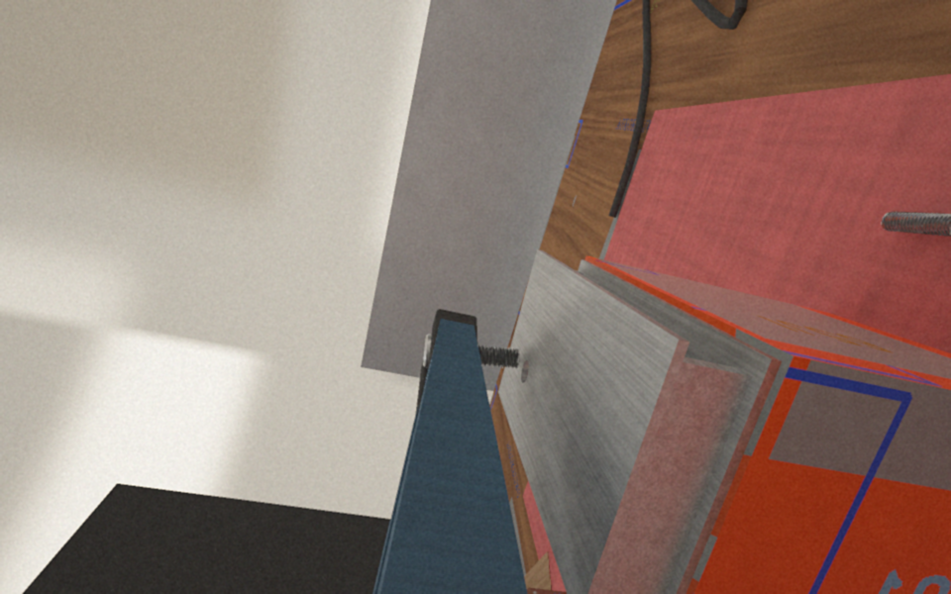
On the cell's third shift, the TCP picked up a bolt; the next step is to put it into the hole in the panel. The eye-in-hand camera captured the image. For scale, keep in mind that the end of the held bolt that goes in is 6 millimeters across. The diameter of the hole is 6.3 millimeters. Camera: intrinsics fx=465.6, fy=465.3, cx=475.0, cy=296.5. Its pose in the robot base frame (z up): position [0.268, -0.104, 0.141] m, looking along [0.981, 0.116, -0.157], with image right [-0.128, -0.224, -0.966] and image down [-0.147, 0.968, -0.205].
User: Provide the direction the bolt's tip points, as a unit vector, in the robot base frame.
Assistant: [-0.06, -0.12, -0.99]
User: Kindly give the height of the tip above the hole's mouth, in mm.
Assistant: 1.4 mm
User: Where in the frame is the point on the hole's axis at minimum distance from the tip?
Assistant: (519, 370)
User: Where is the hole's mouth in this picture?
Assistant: (524, 371)
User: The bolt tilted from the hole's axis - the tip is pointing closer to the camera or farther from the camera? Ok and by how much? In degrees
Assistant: Closer, 5°
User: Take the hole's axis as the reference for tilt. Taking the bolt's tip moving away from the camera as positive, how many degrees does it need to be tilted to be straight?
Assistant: 5°
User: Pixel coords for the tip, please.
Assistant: (517, 358)
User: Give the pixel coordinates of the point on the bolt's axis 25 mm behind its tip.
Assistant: (428, 350)
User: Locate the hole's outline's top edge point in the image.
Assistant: (526, 360)
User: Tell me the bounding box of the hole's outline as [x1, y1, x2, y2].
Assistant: [521, 360, 528, 383]
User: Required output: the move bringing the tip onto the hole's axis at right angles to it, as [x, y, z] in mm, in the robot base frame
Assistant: [-4.6, 2.1, 0.0]
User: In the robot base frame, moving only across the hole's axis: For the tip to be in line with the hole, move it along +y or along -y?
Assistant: +y
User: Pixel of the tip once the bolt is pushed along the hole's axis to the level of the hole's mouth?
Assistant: (522, 359)
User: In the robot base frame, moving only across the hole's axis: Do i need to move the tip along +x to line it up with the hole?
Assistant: No
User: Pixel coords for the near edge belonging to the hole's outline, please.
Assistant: (528, 372)
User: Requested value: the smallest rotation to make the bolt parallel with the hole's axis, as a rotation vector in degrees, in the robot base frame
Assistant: [7, -4, 0]
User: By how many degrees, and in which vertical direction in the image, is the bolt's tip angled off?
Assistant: 6° up
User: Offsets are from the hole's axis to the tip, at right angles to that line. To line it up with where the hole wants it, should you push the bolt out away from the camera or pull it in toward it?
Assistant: Pull in
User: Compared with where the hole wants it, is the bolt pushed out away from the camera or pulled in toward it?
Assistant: Pushed out
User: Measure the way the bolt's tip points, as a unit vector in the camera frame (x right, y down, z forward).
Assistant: [0.99, 0.10, 0.08]
